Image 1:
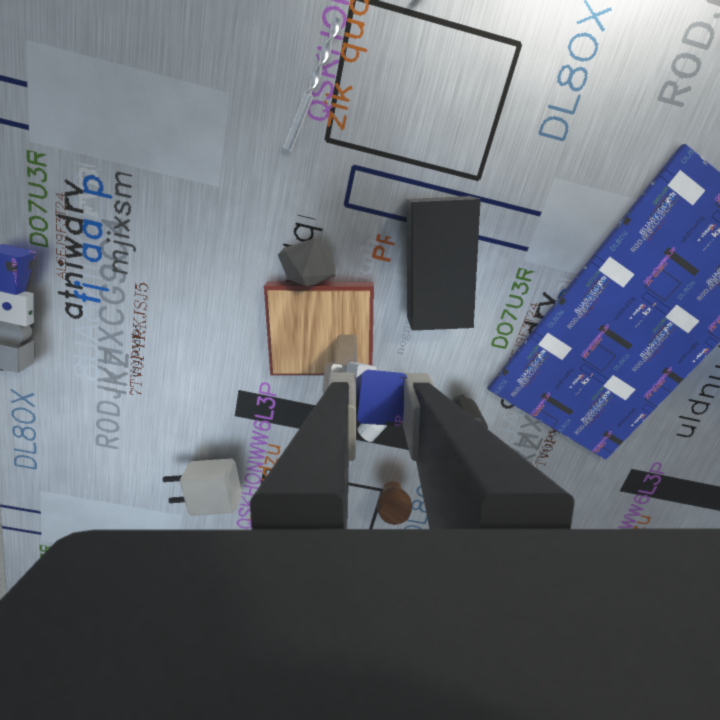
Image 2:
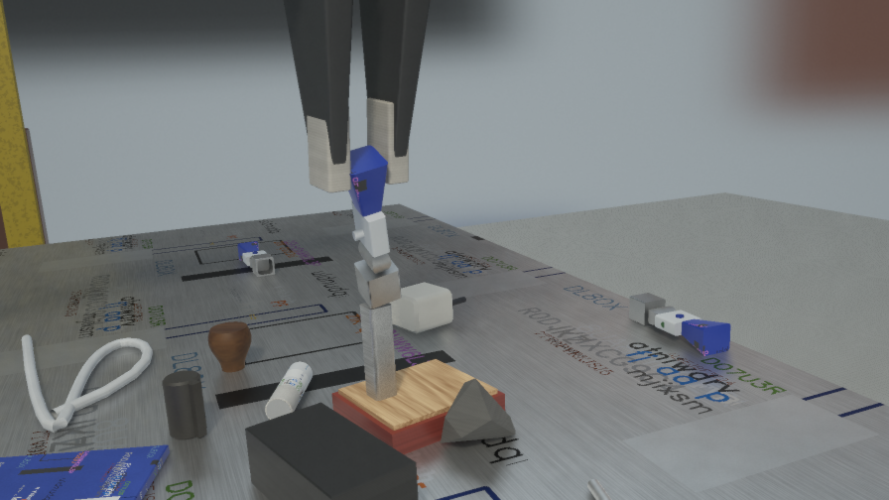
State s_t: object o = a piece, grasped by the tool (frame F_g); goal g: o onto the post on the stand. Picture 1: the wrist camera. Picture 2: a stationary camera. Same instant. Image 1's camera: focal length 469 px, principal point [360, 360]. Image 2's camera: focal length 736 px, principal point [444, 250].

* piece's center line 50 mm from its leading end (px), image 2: [368, 211]

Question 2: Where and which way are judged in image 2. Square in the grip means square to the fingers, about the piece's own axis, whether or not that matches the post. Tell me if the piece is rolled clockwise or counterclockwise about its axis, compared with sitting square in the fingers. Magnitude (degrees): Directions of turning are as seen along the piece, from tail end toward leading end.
clockwise, 6 deg
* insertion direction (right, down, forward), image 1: [-0.01, -0.38, 0.92]
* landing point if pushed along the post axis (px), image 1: [339, 375]
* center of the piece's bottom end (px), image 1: [339, 379]
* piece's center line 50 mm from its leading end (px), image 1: [363, 389]
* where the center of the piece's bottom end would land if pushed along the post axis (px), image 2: [380, 302]
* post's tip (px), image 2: [375, 304]

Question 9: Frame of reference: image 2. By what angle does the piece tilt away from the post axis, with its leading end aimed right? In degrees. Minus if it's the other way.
3
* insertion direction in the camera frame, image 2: [0.05, 0.97, 0.23]
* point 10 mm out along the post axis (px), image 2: [374, 285]
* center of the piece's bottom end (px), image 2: [380, 294]

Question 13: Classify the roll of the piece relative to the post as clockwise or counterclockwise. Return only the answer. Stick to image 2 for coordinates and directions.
clockwise

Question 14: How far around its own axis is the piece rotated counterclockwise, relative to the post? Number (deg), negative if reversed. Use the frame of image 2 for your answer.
-9

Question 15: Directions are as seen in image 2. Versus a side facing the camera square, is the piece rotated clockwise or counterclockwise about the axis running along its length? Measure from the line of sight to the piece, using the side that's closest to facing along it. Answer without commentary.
counterclockwise

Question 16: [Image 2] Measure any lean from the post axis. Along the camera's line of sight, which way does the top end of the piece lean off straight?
Toward the camera

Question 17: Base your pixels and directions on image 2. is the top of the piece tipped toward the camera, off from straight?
yes
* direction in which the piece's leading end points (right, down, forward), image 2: [0.05, 0.80, 0.60]
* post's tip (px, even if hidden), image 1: [345, 374]

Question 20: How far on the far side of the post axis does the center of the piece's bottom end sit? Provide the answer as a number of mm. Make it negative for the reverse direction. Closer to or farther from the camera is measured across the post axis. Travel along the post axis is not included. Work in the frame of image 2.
2.1

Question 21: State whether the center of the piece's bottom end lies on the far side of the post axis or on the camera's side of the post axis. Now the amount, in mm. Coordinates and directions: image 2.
far side, 2.1 mm
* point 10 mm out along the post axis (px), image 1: [345, 382]
